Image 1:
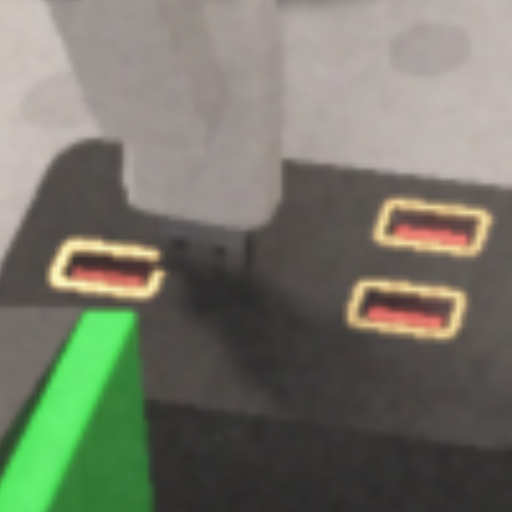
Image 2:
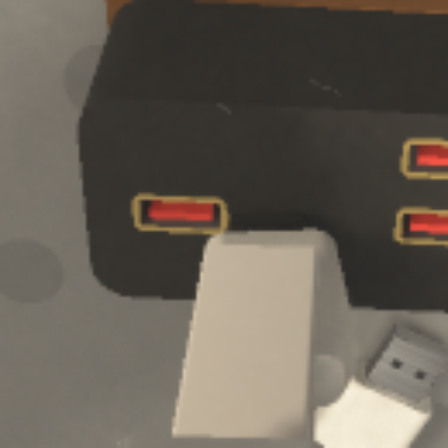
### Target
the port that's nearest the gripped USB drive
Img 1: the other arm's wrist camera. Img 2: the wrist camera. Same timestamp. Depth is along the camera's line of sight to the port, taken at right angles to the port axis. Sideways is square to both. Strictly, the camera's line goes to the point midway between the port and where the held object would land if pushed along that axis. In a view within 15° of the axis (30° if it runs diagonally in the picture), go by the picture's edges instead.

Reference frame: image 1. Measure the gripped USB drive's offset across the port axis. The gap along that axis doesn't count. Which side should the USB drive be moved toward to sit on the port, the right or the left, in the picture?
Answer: left
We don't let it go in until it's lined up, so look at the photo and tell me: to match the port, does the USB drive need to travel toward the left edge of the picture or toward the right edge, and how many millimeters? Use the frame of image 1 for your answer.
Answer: Toward the left edge, 11 mm
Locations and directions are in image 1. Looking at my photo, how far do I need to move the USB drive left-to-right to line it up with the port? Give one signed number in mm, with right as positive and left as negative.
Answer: -11 mm
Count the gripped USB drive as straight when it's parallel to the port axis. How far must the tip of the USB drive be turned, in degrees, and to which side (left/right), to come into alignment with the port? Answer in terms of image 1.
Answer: 13.2 degrees, right
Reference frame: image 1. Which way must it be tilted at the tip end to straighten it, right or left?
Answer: right
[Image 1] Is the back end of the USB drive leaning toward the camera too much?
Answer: No
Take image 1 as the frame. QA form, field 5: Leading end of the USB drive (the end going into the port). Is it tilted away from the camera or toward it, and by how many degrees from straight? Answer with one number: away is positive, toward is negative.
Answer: -8.0°
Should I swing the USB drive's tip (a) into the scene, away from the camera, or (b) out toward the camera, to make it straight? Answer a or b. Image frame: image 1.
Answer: a
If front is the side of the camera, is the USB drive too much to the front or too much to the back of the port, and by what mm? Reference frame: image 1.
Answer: Too much to the front, 7 mm.
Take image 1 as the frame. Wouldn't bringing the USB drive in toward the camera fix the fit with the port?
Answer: No
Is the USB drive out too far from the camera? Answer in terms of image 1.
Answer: No
